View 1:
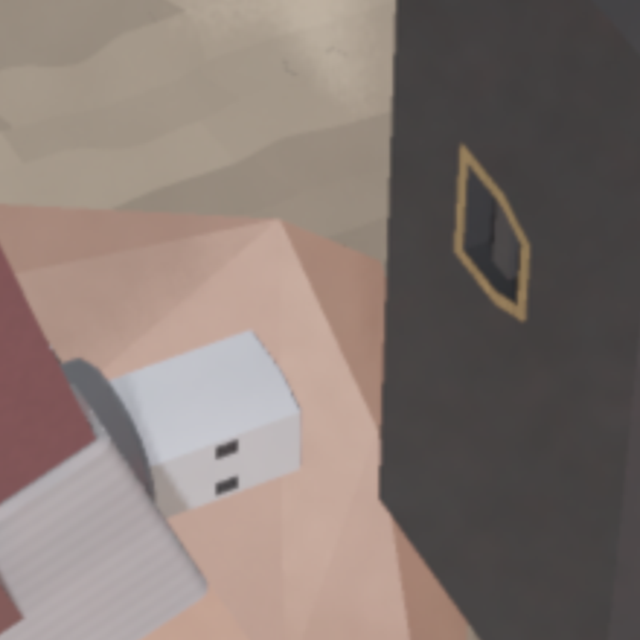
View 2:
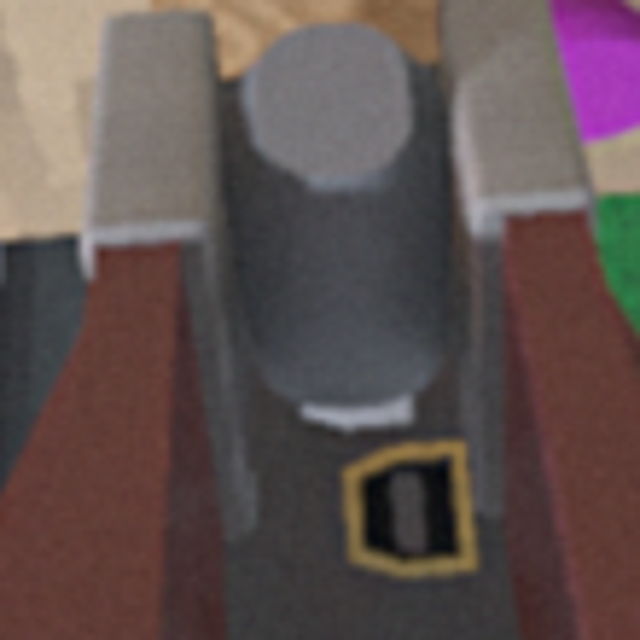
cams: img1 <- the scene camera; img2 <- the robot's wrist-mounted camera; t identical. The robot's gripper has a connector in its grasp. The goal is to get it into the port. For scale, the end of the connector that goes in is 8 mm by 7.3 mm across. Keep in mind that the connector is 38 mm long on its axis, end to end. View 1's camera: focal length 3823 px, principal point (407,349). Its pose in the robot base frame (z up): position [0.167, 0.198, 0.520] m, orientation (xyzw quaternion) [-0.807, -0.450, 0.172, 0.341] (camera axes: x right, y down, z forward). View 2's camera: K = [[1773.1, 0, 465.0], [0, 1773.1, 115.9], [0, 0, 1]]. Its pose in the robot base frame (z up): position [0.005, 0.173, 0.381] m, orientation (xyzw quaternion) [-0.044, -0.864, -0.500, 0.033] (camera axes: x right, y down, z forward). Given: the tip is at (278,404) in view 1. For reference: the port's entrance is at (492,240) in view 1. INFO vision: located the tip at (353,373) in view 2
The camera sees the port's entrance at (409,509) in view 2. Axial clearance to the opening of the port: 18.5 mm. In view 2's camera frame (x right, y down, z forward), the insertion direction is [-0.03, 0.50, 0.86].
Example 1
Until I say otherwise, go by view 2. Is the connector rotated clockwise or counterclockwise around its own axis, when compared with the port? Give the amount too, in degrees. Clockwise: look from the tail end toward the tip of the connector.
0 deg
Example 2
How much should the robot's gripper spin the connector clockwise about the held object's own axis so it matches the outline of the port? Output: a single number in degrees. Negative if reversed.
0
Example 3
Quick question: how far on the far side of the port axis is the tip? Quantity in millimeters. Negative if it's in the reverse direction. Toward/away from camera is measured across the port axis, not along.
4.2
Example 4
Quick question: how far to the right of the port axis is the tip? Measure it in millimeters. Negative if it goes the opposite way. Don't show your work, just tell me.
-3.8
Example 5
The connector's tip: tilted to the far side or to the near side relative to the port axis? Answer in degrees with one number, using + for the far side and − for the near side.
0
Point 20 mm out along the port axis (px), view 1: (234,332)
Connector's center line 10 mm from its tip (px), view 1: (144,453)
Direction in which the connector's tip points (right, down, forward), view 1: [0.88, -0.32, 0.35]
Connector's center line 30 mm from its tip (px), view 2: (338,174)
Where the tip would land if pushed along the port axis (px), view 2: (359,460)
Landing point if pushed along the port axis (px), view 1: (515,318)
